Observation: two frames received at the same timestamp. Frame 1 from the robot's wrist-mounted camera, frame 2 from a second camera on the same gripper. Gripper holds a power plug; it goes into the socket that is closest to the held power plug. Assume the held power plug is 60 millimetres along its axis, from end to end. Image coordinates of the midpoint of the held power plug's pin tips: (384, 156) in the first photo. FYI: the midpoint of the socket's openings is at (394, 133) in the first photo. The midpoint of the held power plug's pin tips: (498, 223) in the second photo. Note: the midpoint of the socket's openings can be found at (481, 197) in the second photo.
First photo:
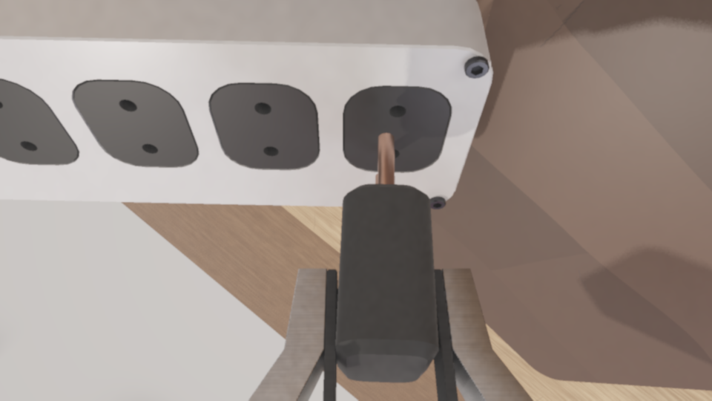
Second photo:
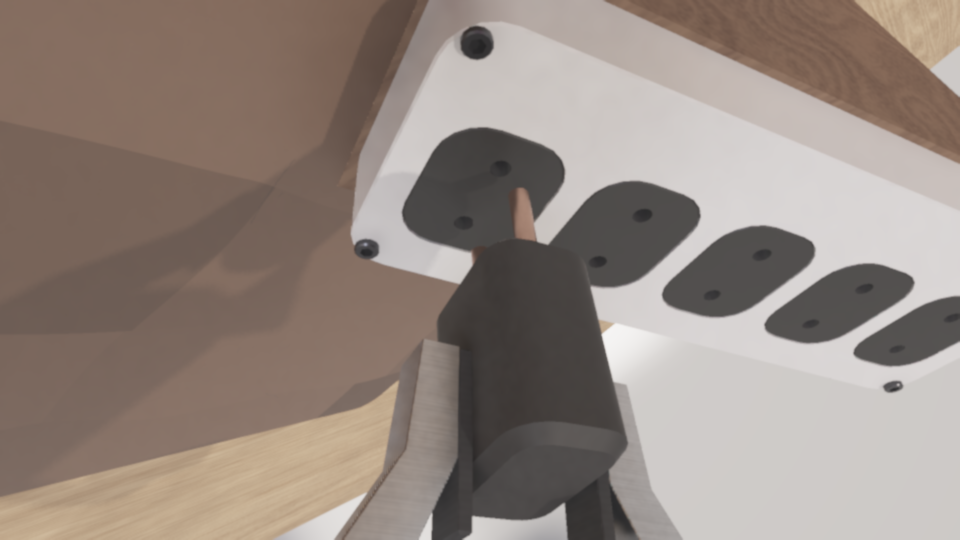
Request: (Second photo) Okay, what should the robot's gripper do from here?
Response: Tilt the power plug's rear end 2° left, pivoting on its tip. Move the power plug 3.4 mm left and 0.6 mm to the near side. Then slide it straight in.
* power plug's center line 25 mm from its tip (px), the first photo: (384, 234)
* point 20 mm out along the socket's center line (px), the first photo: (397, 189)
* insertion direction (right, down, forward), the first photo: [0.02, -0.83, 0.55]
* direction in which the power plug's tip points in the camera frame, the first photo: [0.03, -0.86, 0.51]
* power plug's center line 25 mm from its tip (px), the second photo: (510, 314)
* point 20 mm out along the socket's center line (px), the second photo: (485, 265)
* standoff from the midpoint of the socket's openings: 7.9 mm
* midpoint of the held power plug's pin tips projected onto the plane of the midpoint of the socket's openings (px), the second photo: (496, 197)
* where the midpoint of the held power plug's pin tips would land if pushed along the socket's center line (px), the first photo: (383, 136)
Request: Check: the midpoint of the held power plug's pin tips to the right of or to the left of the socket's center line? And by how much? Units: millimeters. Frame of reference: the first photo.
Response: left, 3.3 mm
